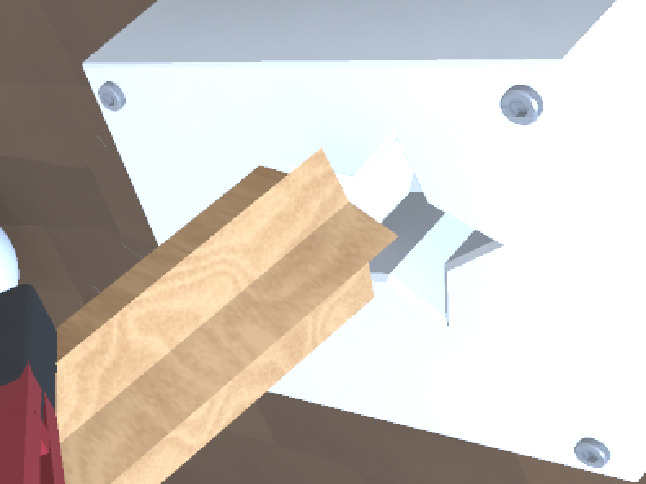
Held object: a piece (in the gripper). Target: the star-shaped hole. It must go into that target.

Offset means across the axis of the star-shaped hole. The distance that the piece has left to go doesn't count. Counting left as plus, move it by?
-7.5 mm
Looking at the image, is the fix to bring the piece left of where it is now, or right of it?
The fix is to bring it right.
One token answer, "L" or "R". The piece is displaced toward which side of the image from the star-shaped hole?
L
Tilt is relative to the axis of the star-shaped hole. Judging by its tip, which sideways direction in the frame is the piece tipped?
Right
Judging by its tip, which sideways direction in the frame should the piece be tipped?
Left
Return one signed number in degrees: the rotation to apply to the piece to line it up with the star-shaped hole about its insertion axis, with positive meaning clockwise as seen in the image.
2
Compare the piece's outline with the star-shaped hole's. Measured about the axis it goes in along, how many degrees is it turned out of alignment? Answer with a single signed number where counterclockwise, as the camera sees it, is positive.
+2 degrees
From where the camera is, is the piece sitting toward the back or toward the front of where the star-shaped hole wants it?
front
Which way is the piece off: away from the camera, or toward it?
toward
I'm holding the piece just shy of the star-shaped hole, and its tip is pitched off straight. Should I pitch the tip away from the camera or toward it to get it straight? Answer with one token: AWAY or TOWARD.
AWAY
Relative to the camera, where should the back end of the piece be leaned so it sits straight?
Toward the camera
